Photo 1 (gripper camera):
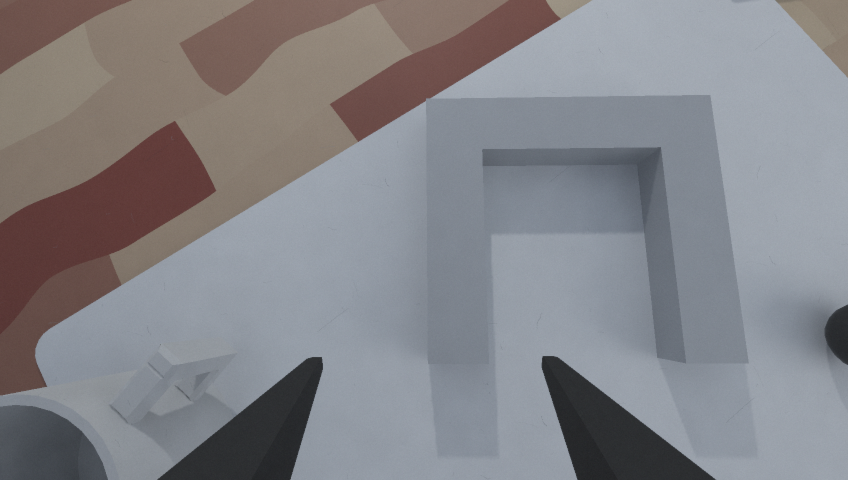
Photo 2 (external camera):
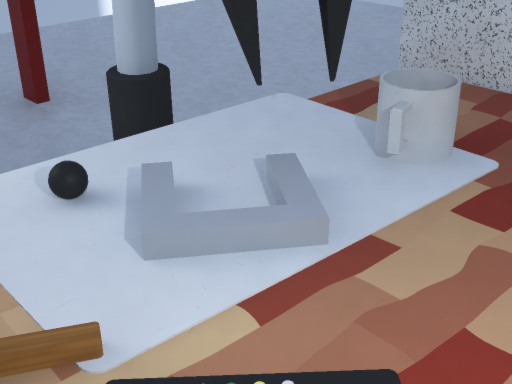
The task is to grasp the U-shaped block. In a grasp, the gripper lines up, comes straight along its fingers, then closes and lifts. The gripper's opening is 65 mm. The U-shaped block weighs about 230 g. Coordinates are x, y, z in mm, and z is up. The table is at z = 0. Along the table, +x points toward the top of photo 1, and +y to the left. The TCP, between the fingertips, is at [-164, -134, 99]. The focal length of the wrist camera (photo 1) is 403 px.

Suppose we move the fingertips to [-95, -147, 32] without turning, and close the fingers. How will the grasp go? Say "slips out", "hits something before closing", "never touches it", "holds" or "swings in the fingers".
never touches it

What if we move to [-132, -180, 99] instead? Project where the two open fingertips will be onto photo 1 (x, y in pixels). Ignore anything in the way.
[475, 255] and [687, 253]

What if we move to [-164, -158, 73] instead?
[408, 353] and [590, 352]

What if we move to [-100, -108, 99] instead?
[250, 159] and [449, 156]

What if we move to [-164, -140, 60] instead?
[363, 351] and [529, 350]

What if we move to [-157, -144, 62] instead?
[374, 332] and [542, 330]

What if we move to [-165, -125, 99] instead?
[291, 366] and [511, 365]

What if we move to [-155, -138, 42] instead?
[366, 326] and [515, 325]

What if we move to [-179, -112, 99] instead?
[246, 414] and [469, 413]
